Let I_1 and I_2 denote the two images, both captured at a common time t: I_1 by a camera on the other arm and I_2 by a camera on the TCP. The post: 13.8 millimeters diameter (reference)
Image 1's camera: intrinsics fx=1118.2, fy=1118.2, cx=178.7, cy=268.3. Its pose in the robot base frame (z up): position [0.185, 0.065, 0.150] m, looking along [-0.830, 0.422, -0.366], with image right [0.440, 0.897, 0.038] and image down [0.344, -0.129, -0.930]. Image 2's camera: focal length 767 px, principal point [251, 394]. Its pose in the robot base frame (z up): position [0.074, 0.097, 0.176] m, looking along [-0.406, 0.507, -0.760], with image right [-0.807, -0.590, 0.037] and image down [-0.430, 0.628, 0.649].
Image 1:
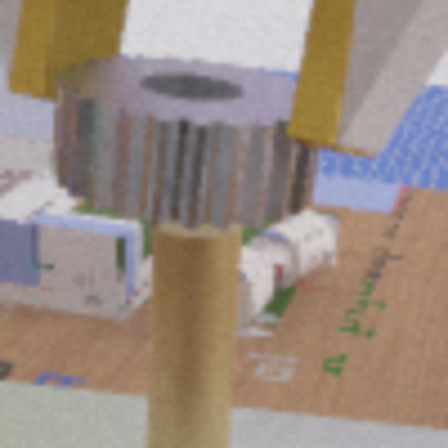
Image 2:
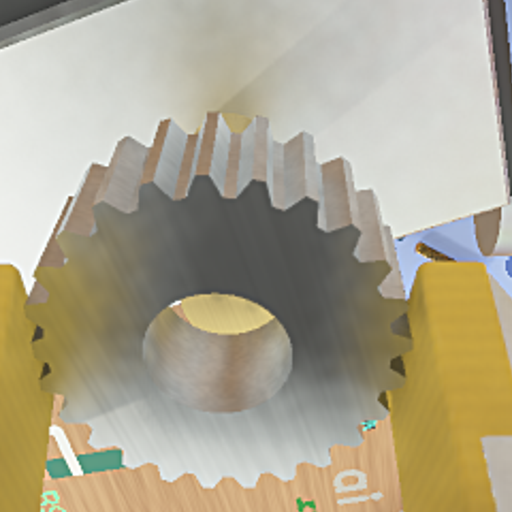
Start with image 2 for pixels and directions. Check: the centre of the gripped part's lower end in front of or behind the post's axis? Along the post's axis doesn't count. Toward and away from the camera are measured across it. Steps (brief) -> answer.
Image 2: leading end at [225, 280], post at [235, 297]
Image 1: leading end at [182, 181], post at [198, 222]
Let g be the gap along the axis, d the offset away from image 2's camera, and s the offset to the right in image 2
s ≈ -1.1 mm
In image 2 it looks -1.9 mm out along the axis: 0.55 g + 0.84 d + 0.01 s = -1.9
In image 1 it looks 5.8 mm out along the axis: 0.95 g + 0.29 d + 0.14 s = 5.8
Solving: g = 8.7 mm, d = -7.9 mm
Final answer: in front
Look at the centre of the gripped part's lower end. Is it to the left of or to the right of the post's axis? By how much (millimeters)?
1.1 mm left
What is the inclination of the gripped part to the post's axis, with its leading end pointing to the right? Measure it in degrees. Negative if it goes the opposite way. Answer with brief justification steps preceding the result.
Leading end at [225, 280]
10 mm back along its center line: [219, 333]
If it were straight, that would be at [226, 333]
The difference has a component of 6.6 px to the left
At about 9.9 px/mm, that's 6.6 / 9.9 = 0.7 mm
Its back end leans asin(0.7 / 10) = 4° that way, so its leading end points to the right
Final answer: 4
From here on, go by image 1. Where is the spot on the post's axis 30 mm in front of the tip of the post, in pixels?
[207, 24]
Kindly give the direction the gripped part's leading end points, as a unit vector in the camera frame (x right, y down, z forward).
[-0.10, 0.91, 0.39]
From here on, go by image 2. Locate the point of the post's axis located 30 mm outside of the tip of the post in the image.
[241, 469]
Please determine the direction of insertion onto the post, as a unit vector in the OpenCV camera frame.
[-0.04, -0.65, 0.76]
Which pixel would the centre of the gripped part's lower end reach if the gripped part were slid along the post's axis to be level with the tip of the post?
[224, 241]
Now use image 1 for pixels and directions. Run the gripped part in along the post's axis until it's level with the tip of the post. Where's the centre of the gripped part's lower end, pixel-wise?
[180, 239]
